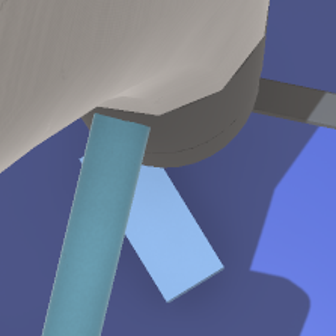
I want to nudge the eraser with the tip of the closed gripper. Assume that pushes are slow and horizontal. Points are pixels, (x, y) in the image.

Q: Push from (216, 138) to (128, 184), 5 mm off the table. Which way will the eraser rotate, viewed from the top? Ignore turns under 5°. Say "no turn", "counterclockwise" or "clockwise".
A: counterclockwise
